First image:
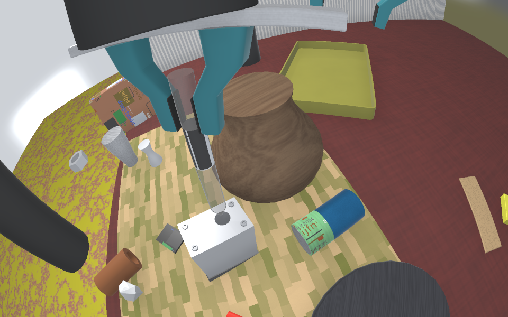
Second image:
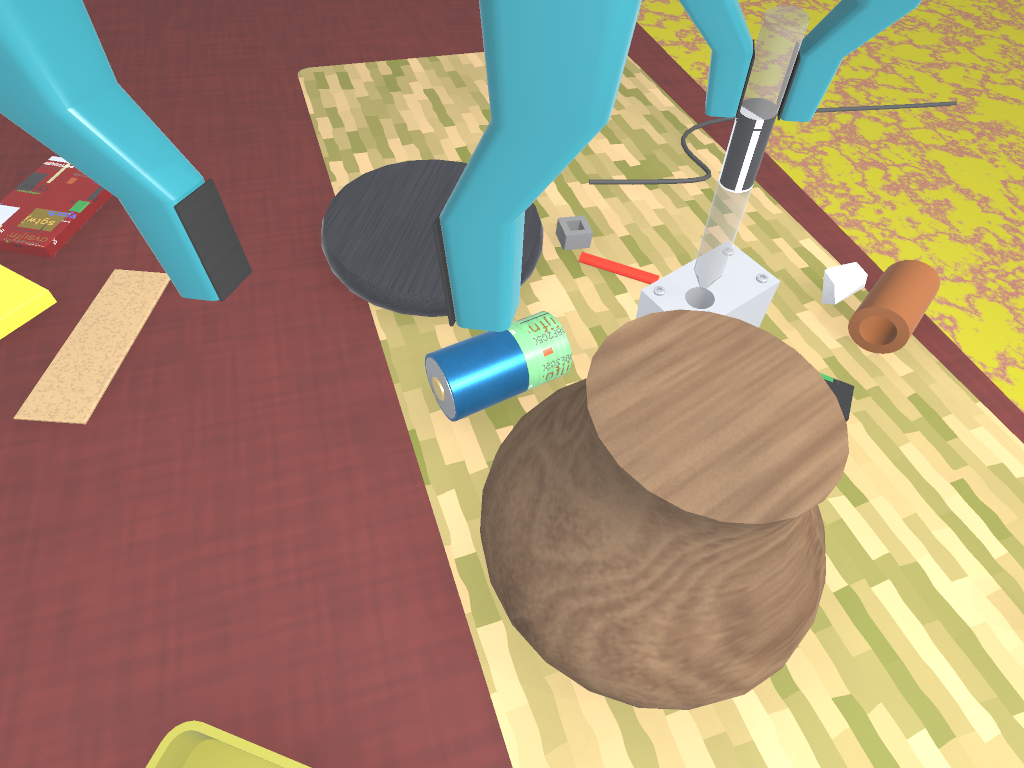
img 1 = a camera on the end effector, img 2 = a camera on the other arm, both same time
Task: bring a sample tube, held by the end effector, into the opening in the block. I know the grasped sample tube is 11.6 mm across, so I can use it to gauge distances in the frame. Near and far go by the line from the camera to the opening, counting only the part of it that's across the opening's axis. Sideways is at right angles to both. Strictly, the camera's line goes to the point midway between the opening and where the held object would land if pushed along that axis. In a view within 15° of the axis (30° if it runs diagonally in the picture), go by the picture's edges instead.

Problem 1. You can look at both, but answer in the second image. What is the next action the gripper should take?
It's lined up and straight, so slide it straight in.
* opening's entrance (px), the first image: [222, 218]
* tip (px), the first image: [220, 213]
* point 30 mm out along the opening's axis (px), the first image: [214, 195]
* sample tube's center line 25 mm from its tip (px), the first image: [214, 193]
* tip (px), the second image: [703, 287]
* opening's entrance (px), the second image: [699, 297]
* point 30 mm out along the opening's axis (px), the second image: [715, 246]
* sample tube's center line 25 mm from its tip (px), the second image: [716, 243]
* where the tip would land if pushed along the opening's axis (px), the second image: [699, 297]
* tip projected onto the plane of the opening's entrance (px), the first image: [222, 218]
